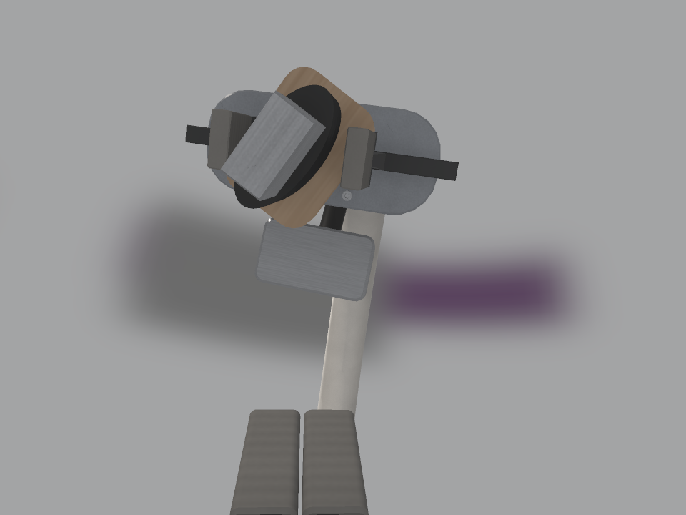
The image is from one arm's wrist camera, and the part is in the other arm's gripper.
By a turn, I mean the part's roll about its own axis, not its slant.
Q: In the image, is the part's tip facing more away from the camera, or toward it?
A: toward
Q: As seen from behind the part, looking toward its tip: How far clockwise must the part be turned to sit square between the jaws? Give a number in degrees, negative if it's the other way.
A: 30
